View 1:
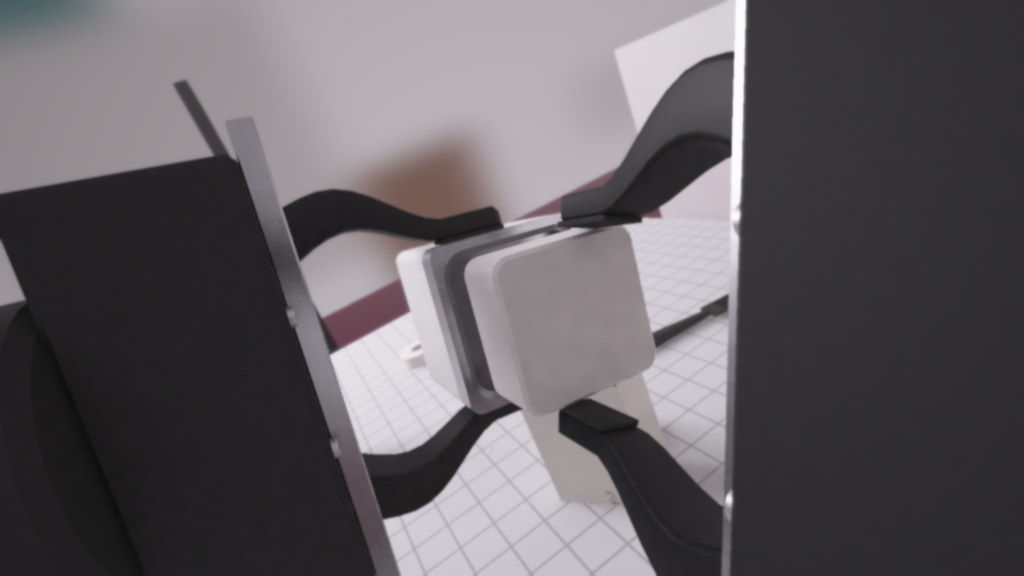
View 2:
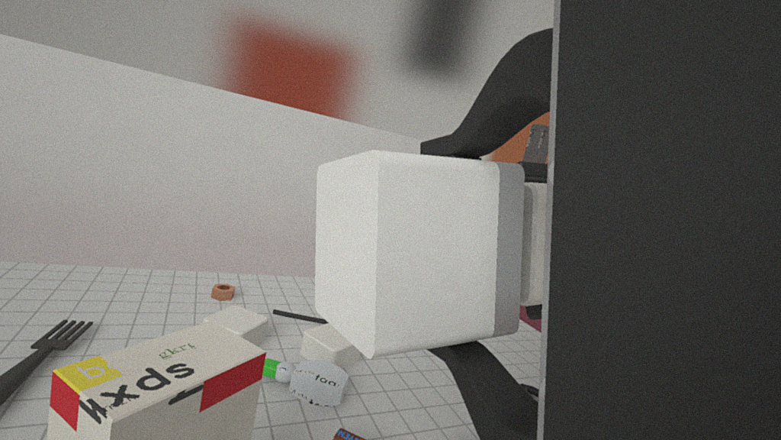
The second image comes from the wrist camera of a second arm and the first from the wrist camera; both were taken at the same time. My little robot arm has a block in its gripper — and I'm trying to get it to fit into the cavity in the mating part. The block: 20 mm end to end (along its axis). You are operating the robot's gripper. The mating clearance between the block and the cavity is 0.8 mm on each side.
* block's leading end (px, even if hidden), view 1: (541, 310)
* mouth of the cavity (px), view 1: (528, 309)
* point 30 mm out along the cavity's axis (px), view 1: (585, 319)
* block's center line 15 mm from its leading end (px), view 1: (570, 315)
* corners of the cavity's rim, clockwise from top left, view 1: (446, 261), (569, 225), (599, 350), (484, 398)
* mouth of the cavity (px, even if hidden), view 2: (466, 242)
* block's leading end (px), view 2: (490, 240)
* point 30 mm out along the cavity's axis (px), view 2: (533, 240)
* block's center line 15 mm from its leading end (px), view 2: (523, 239)
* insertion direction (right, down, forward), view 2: [-0.89, -0.01, -0.45]
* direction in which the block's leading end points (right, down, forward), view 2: [-0.89, 0.00, -0.45]
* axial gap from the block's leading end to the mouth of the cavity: 9.5 mm
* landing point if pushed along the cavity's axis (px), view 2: (467, 240)
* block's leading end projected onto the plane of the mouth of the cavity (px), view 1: (526, 308)

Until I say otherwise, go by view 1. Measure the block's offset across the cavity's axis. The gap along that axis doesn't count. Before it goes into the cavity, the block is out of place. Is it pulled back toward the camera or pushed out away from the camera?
Pulled back

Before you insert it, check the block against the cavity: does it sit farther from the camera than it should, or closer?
Closer

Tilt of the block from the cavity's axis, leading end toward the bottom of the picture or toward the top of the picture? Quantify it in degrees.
0.1° up

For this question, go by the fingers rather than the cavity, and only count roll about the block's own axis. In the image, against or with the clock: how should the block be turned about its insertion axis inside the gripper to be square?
with the clock

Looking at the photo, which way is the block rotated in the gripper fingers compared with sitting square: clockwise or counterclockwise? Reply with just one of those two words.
counterclockwise

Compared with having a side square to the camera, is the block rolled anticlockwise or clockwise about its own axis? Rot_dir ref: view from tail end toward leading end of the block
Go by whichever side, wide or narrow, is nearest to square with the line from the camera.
anticlockwise

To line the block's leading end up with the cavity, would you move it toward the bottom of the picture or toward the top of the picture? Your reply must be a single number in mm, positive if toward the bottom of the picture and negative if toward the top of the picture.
0.3

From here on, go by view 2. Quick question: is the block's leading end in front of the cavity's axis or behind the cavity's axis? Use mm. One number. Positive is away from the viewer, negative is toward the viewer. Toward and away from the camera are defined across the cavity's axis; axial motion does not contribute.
-0.5
